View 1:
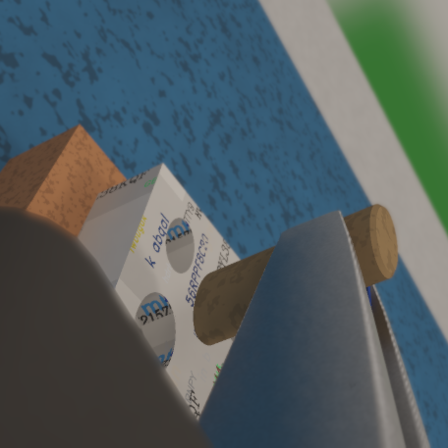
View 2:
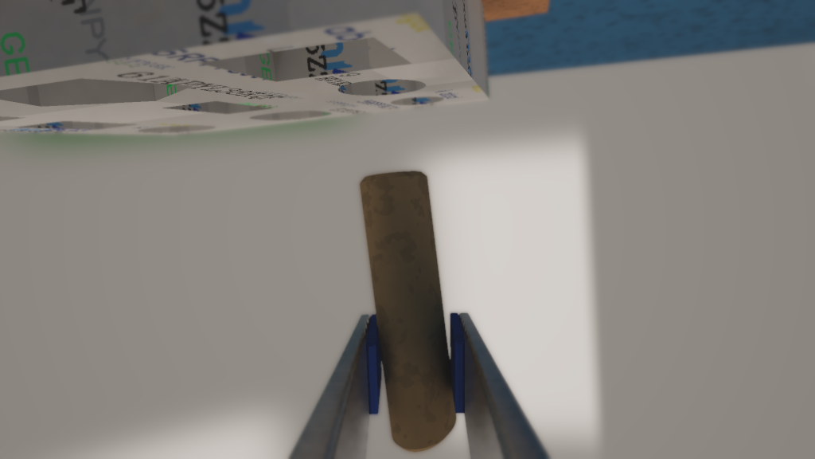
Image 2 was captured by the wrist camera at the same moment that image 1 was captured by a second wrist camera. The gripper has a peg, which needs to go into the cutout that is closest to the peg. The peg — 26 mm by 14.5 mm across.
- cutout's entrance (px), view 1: [155, 332]
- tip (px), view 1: [209, 308]
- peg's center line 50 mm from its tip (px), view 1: [360, 248]
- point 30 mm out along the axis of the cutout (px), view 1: [242, 297]
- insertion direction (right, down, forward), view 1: [-0.89, 0.39, 0.22]
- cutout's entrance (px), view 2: [383, 88]
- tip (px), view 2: [393, 174]
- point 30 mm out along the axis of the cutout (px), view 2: [396, 224]
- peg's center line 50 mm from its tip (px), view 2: [421, 394]
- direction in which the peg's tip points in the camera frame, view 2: [-0.12, -0.99, -0.05]
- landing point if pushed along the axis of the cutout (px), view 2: [385, 88]
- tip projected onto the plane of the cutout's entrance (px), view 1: [155, 330]
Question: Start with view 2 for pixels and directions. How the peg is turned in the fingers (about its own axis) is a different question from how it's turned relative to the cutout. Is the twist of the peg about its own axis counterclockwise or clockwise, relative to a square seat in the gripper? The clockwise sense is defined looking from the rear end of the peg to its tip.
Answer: counterclockwise
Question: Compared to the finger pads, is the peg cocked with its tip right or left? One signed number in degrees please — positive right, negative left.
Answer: -6
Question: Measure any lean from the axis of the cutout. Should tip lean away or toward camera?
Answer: toward
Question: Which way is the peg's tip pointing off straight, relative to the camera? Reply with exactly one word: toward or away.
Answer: away
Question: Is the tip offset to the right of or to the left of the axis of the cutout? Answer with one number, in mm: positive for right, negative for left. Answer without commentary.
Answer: 0.4
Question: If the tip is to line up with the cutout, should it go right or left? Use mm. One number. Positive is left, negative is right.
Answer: 0.4
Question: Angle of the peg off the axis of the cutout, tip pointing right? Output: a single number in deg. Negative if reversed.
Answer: -2
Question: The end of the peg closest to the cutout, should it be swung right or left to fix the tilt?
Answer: It should be swung right.
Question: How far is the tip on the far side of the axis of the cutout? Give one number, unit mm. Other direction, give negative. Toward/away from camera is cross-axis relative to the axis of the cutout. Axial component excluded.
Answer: 0.6
